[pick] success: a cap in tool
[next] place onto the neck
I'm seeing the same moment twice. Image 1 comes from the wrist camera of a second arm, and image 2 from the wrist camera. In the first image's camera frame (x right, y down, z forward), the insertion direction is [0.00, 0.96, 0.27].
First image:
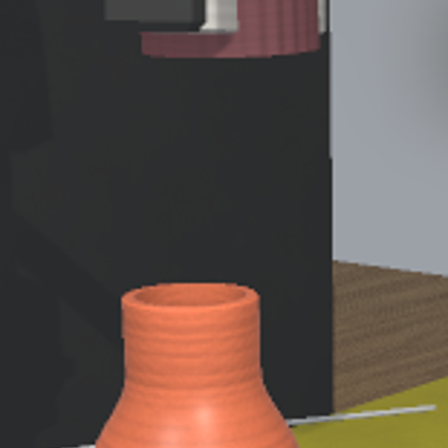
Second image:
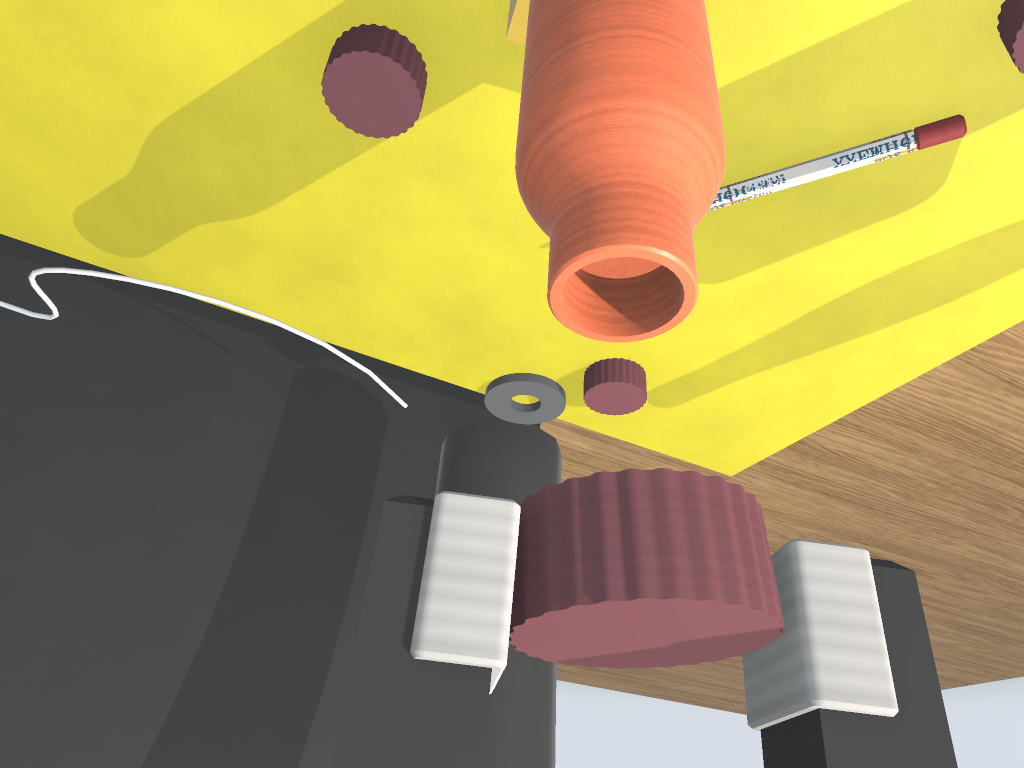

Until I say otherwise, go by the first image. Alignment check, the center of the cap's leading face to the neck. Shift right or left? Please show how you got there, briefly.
Leading end at (231, 49), neck at (190, 294)
Gap along the axis ≈ 44.6 mm
Pushed straight on, it lands at (238, 296)
Its miss has a component of 48.0 px right
Scale that way ≈ 5.4 px/mm
Offset = 48.0 / 5.4 = 8.9 mm
Answer: Left
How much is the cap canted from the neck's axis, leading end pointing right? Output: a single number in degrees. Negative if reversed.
1
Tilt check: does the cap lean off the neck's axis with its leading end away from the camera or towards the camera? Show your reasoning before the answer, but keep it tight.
If it were straight, the cap would be seen about 88° from end-on
It's seen about 85° from end-on
Its tail end leans 88 - 85 = 3° towards the camera, so its leading end points away from the camera
Answer: Away
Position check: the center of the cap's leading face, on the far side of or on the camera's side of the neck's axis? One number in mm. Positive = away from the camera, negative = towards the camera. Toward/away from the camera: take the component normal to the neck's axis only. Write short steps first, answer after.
The first image: leading end at (231, 49), neck at (190, 294)
The second image: leading end at (632, 523), neck at (621, 299)
Let g be the gap along the axis, d the offset away from the first image's camera, and s the offset to the right in the first image
s ≈ 8.9 mm
In the first image it looks 43.3 mm out along the axis: 0.98 g + 0.19 d = 43.3
In the second image it looks 0.6 mm across the axis (right is positive): -0.99 d - 0.17 s = 0.6
Solving: g = 44.6 mm, d = -2.1 mm
Answer: -2.1
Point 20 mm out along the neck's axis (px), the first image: (186, 187)
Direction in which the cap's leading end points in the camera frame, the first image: [0.02, 0.95, 0.32]
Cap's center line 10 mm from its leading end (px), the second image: (639, 602)
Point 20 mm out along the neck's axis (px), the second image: (624, 398)
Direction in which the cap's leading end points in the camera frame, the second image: [0.01, -0.84, 0.55]
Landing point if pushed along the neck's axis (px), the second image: (624, 262)
